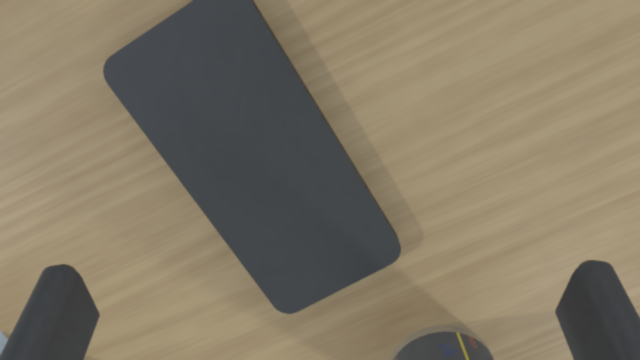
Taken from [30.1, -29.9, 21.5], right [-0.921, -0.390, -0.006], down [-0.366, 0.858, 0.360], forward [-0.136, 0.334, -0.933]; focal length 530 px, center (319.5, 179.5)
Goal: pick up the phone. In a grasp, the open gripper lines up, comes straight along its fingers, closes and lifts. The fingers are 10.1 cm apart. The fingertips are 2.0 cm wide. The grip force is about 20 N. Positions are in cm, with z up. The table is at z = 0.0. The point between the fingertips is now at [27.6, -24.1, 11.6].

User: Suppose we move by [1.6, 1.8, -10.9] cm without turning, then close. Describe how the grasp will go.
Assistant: It slips out of the fingers as they lift.

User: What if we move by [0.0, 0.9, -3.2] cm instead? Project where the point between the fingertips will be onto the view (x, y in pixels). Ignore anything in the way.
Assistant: [312, 249]

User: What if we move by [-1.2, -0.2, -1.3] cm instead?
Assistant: [373, 268]

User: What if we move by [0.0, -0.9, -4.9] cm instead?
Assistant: [337, 170]

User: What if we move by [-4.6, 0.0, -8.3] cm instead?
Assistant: [438, 206]
